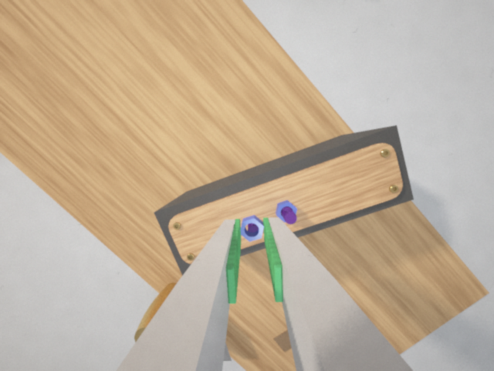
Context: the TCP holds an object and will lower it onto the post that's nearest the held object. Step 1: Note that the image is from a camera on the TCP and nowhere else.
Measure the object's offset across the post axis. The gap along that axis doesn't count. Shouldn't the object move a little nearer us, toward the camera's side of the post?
No
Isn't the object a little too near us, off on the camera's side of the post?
Yes
